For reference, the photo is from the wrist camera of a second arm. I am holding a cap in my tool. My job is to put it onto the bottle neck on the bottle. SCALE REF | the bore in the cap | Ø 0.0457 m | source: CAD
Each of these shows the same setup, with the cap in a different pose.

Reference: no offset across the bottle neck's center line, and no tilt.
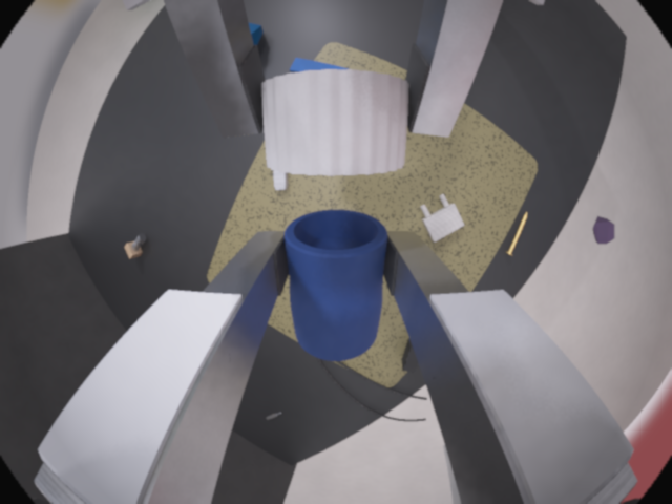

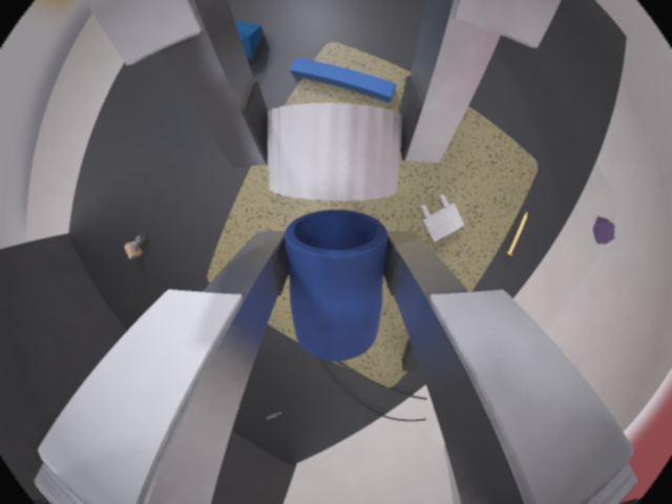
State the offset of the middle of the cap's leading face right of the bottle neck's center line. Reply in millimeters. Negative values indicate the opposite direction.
-1.1
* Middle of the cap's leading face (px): (332, 185)
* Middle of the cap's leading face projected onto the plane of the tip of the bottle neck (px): (333, 224)

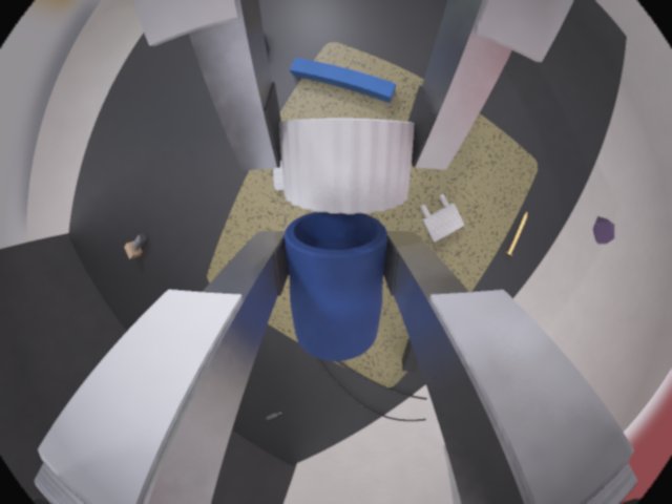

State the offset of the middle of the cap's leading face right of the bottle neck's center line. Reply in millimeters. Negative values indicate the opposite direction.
+4.2
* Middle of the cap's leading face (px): (346, 190)
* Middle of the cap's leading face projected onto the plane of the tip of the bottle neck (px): (345, 222)

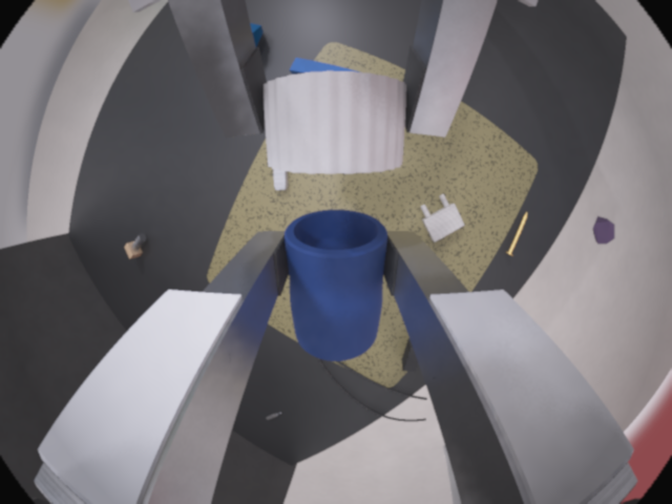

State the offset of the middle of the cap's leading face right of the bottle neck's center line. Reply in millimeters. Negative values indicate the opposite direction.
-0.2
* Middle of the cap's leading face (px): (335, 159)
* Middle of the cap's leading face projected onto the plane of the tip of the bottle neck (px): (335, 225)

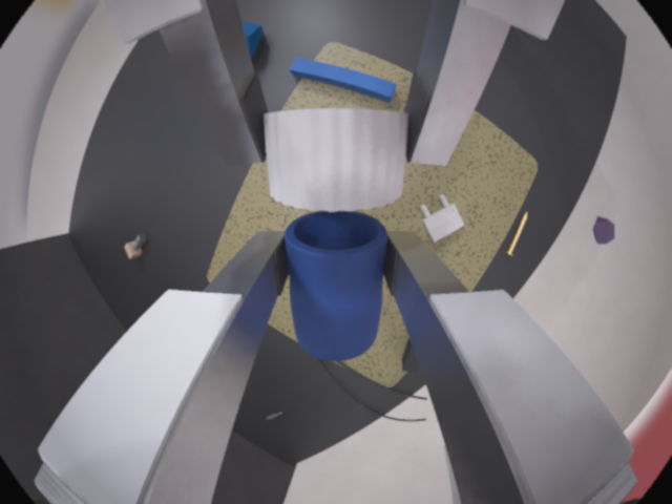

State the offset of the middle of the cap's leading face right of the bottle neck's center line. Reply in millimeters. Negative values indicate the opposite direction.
+0.2
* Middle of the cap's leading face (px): (336, 186)
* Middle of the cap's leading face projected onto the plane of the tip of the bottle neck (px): (336, 227)

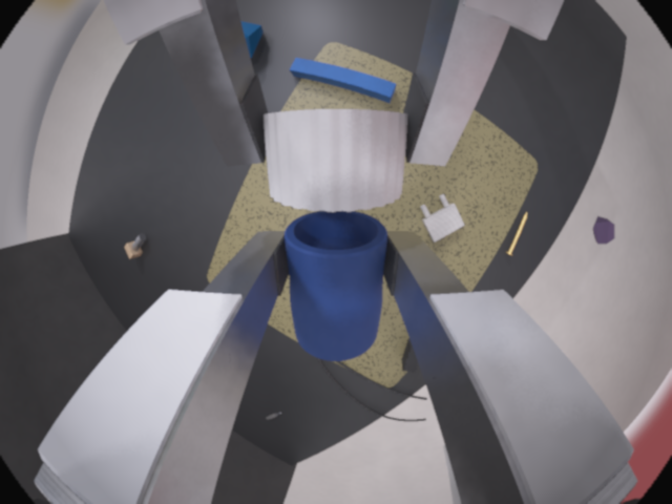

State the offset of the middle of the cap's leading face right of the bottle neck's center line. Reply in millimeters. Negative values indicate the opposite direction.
0.0
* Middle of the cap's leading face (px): (335, 187)
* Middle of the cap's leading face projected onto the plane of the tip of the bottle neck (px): (335, 227)

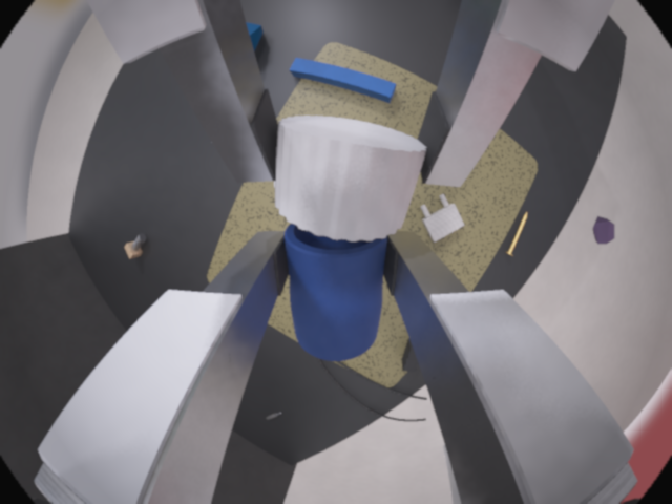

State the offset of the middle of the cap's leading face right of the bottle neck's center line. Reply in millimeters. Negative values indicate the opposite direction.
+2.0
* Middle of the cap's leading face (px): (340, 202)
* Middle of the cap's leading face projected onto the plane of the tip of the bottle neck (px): (340, 229)

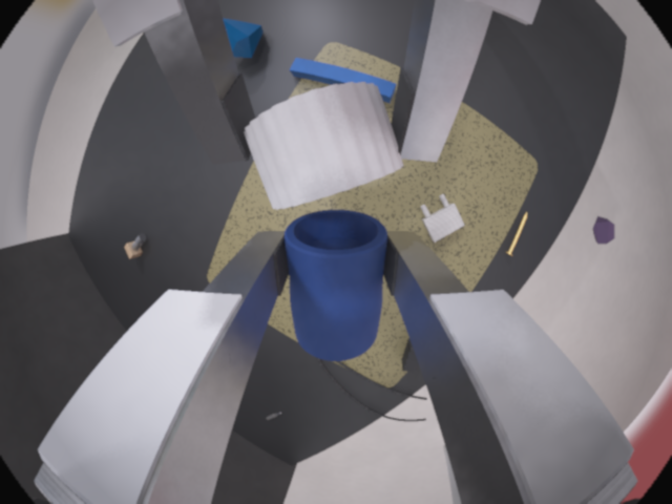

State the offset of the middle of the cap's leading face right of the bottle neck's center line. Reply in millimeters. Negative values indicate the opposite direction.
+0.5
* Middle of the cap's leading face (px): (337, 183)
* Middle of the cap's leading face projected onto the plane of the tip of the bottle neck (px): (337, 231)
